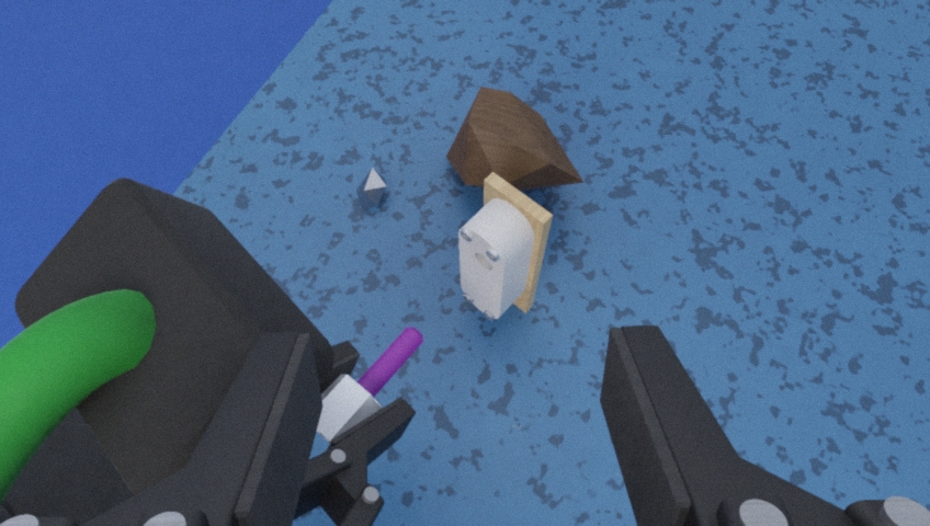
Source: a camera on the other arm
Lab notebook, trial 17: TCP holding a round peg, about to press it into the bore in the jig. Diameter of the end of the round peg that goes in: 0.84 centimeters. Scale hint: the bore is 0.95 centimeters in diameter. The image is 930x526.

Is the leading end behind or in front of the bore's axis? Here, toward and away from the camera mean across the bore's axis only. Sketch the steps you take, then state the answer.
Leading end at (417,331), bore at (483,261)
Gap along the axis ≈ 40.3 mm
Pushed straight in, it lands at (487,261)
Its miss has a component of 2.6 px toward the viewer
Scale that way ≈ 0.87 px/mm
Offset = 2.6 / 0.87 = 3.0 mm
So: In front
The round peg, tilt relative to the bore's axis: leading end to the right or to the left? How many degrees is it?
Left, 3°
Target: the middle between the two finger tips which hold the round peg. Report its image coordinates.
(373,388)
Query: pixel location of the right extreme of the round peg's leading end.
(422,336)
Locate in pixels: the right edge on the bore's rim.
(492,269)
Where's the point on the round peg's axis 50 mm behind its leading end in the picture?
(323,436)
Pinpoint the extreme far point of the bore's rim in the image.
(480,264)
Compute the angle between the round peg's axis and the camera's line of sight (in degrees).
77°
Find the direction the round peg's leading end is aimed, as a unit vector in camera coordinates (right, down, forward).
[0.63, -0.69, 0.35]
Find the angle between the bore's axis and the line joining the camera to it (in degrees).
69°
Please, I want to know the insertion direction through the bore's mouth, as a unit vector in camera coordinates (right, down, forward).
[0.67, -0.66, 0.33]
